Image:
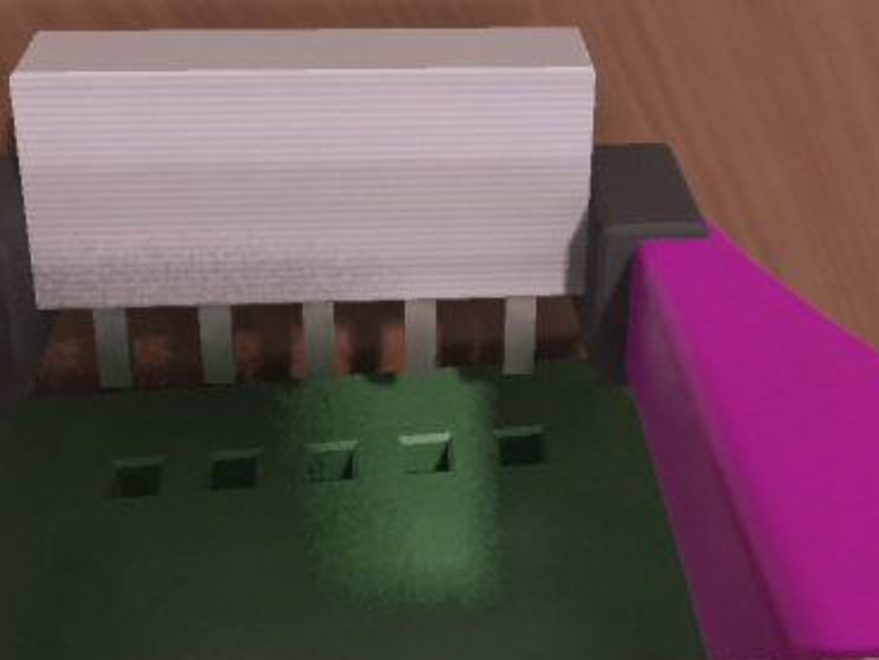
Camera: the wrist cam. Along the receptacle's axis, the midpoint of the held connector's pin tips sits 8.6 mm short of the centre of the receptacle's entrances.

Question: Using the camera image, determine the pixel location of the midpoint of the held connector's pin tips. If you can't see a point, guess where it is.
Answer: (320, 372)
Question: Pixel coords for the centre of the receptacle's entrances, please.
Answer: (330, 461)
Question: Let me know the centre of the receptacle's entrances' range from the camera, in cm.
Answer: 12.6 cm
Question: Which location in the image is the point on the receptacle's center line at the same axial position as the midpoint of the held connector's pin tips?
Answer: (321, 382)
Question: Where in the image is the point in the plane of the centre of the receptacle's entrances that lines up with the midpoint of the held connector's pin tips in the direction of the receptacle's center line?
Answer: (329, 451)
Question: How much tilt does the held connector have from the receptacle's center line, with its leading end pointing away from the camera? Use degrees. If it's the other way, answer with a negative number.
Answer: -6.3
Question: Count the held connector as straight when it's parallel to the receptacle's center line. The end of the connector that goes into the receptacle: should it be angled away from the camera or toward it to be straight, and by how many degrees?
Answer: Away from the camera, 6.3°
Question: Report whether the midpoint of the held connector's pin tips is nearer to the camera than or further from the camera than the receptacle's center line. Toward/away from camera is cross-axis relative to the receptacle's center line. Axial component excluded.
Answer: further
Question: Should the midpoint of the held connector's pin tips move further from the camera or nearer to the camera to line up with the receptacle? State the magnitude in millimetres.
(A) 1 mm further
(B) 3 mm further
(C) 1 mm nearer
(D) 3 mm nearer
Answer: C
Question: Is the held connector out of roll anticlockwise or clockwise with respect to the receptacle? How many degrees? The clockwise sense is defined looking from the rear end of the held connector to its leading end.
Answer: 0.0°
